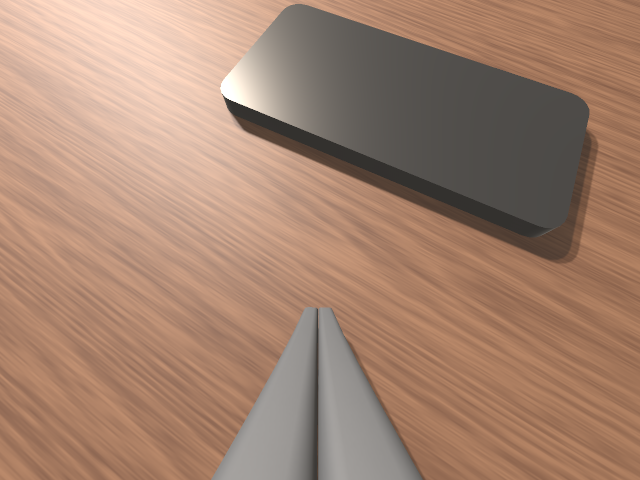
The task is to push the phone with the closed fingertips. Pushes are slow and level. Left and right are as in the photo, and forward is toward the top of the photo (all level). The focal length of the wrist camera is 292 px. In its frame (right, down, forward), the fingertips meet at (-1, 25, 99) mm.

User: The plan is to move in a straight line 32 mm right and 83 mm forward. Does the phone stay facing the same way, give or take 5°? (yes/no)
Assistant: yes

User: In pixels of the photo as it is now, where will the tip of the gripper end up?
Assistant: (390, 122)

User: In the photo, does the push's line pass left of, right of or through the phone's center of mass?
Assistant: Through it

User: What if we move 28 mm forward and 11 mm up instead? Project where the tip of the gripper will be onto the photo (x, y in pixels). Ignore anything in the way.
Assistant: (318, 224)

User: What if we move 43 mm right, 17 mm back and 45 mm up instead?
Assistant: (563, 384)

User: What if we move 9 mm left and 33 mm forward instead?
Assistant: (294, 226)

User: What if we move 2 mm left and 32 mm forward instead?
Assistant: (312, 227)
